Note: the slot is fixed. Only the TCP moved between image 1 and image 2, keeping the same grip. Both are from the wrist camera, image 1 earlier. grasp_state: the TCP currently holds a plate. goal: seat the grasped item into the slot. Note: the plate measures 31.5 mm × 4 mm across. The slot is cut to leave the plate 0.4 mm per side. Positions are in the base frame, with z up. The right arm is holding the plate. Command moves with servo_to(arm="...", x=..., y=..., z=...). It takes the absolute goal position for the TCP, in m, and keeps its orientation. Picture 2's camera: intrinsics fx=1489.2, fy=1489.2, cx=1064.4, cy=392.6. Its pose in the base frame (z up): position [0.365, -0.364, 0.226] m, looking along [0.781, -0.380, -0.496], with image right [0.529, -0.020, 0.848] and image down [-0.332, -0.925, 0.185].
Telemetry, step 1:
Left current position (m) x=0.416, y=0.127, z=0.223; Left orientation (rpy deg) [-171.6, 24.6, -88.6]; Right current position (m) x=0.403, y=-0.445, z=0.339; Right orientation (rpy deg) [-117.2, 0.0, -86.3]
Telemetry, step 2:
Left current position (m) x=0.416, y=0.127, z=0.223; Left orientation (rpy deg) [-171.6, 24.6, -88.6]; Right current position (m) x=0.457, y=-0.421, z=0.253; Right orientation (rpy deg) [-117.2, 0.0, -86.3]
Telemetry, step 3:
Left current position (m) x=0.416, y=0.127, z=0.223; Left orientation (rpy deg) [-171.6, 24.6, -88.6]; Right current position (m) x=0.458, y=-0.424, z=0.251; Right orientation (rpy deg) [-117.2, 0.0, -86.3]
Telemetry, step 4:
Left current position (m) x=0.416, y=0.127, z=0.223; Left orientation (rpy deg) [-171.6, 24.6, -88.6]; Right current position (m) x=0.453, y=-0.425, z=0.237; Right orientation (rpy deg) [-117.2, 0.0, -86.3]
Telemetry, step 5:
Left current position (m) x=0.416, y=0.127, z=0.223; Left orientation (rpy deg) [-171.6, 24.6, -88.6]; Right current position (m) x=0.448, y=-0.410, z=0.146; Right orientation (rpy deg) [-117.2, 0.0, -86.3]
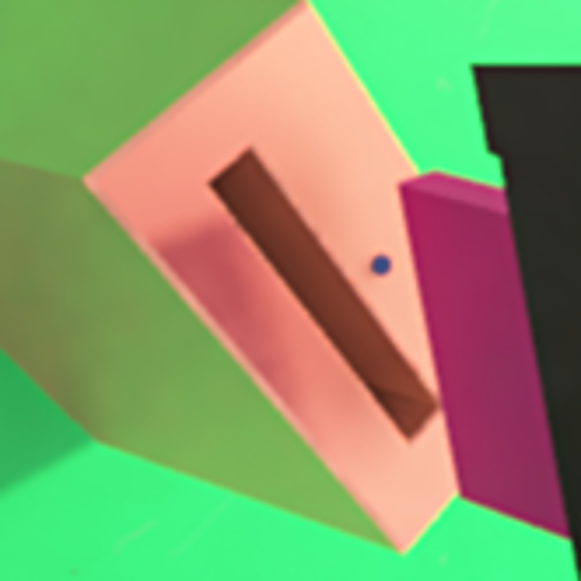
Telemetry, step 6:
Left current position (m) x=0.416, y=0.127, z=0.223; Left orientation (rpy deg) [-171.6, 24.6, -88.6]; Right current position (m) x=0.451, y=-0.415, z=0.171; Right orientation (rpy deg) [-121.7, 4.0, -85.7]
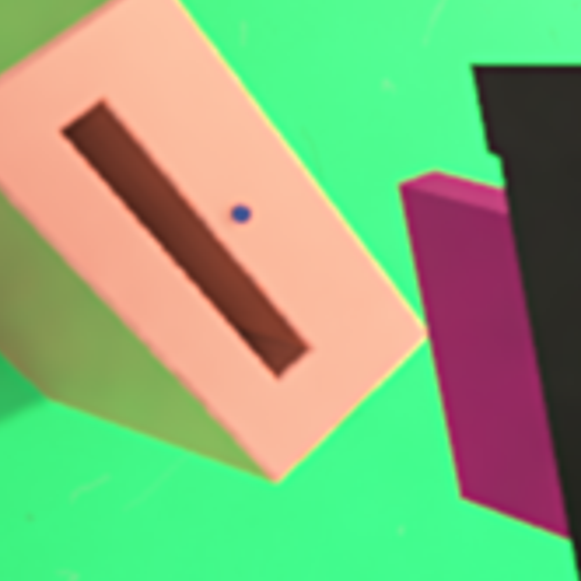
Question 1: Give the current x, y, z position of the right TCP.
x=0.451, y=-0.415, z=0.171
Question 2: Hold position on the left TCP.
servo_to(arm="left", x=0.416, y=0.127, z=0.223)
